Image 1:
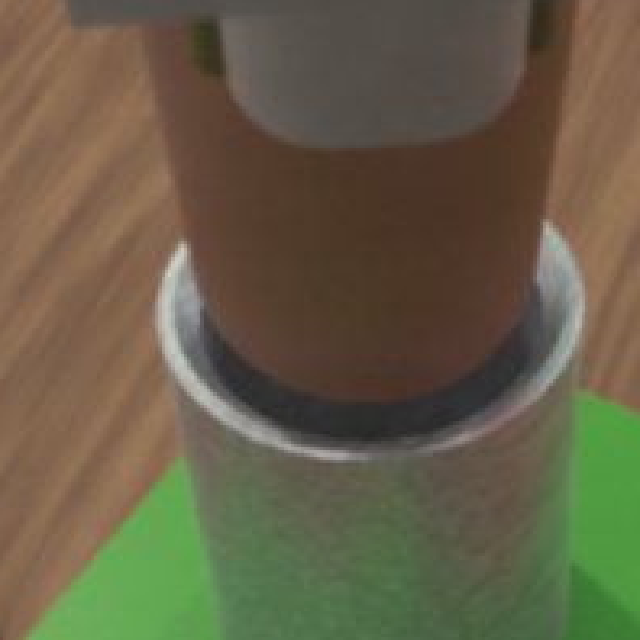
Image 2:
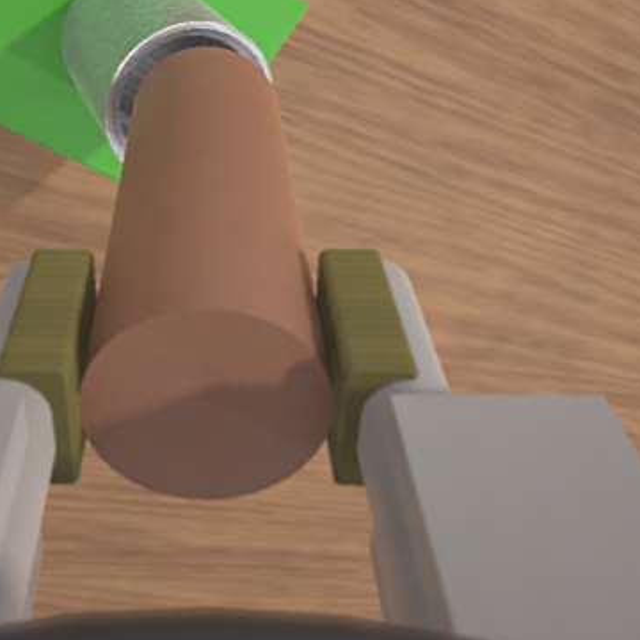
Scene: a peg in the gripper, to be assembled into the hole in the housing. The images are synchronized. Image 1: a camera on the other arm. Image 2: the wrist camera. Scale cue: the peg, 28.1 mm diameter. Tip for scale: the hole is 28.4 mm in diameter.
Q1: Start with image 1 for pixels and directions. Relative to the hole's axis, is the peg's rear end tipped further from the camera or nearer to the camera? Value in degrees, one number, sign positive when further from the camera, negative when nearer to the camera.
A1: -19
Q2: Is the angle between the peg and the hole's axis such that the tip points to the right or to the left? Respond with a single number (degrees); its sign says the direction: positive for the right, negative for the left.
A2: -1
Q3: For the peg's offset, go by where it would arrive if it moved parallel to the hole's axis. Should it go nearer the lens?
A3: Yes
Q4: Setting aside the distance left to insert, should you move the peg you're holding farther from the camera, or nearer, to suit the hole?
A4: Nearer
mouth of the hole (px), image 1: [370, 294]
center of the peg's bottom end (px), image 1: [365, 241]
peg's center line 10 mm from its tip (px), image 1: [363, 181]
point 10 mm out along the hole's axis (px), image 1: [364, 204]
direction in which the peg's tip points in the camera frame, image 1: [-0.07, 0.31, 0.95]
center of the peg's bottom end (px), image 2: [205, 116]
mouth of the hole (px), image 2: [192, 108]
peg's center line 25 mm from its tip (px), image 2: [205, 177]
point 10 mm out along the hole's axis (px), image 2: [209, 128]
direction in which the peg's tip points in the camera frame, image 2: [0.01, -0.48, 0.88]
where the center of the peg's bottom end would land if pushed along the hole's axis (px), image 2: [197, 106]
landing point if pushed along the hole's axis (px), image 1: [368, 284]
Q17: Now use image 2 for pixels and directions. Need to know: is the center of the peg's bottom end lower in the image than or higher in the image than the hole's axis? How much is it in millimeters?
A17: 0.1 mm higher
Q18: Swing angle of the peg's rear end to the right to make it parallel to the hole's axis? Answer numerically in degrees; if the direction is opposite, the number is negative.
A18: 19
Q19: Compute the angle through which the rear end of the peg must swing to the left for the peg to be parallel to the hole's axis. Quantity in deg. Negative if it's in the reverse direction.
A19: -19
